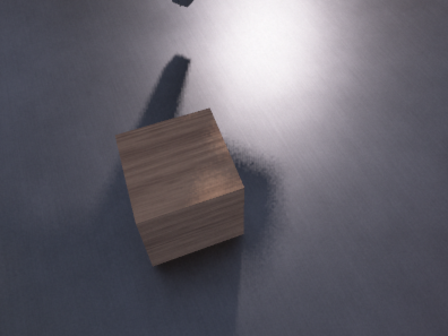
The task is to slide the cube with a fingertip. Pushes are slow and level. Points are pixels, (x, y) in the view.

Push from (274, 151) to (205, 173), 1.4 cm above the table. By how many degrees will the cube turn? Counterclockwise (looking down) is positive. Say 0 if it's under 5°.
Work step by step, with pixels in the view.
In the view, it goes mostly left.
The center of mass is at (181, 186). Projected to the push's height, it's at (183, 196).
The push's line passes above the center of mass.
Pushing left, above the center of mass, turns it counterclockwise.
Answer: 17
